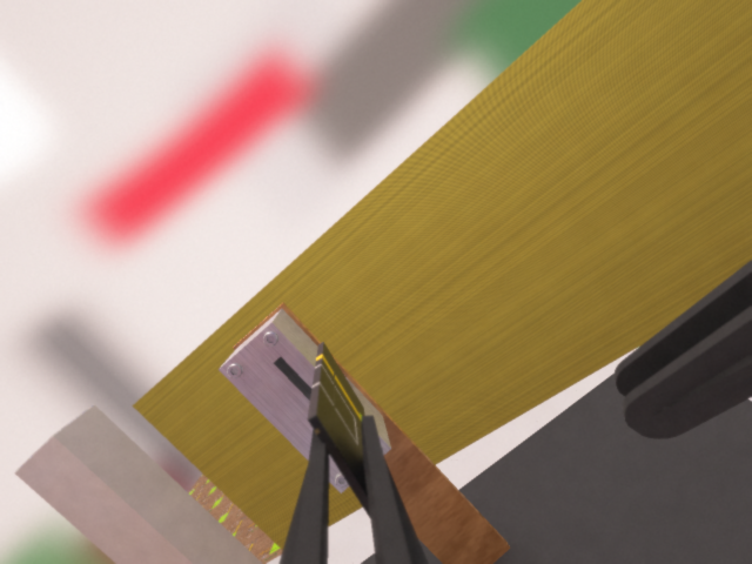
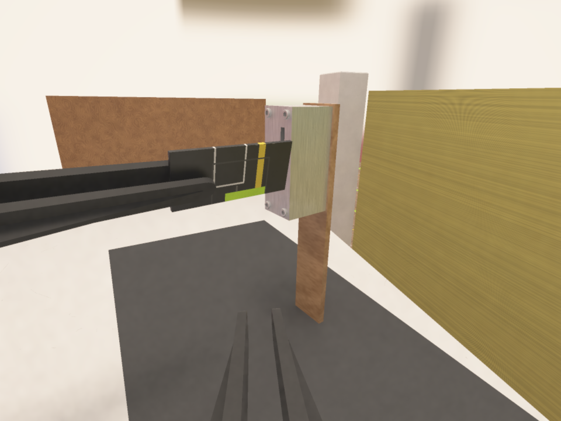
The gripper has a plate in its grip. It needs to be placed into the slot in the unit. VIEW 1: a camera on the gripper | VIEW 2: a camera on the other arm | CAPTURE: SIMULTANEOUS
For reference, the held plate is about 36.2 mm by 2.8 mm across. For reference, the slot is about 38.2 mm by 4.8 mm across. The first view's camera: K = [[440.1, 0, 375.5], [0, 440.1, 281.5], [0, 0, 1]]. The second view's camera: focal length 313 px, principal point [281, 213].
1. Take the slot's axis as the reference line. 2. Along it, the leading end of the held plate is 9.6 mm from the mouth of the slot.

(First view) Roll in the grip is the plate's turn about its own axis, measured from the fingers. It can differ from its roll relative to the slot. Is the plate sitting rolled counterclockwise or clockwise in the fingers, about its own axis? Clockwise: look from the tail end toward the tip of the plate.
Counterclockwise

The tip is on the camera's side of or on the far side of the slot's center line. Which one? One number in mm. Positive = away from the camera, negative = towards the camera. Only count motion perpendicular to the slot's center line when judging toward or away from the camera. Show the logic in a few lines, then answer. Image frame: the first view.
The first view: tip at [341, 376], slot at [304, 388]
The second view: tip at [287, 165], slot at [282, 153]
Let g be the gap along the axis, d the offset away from the first view's camera, and s the offset to the right in the first view
s ≈ 16.6 mm
In the first view it looks -8.0 mm out along the axis: 0.33 g + 0.94 d - 0.11 s = -8.0
In the second view it looks -2.7 mm out along the axis: 0.8 g + 0.52 d - 0.31 s = -2.7
Solving: g = 9.5 mm, d = -9.9 mm
Answer: -9.9

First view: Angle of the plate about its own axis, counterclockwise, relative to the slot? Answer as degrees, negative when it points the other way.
-11

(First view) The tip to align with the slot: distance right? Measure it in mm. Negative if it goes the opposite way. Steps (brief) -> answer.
Tip at [341, 376], slot at [304, 388]
Gap along the axis ≈ 9.6 mm
Pushed straight in, it lands at [341, 369]
Its miss has a component of 34.9 px right
Scale that way ≈ 2.1 px/mm
Offset = 34.9 / 2.1 = 16.6 mm
Answer: -16.6
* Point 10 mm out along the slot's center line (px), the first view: [303, 395]
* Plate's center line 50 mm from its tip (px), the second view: [223, 175]
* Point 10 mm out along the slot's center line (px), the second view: [271, 154]
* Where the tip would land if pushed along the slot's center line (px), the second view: [297, 164]

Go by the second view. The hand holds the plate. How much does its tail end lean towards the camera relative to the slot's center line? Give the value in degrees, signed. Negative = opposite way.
0
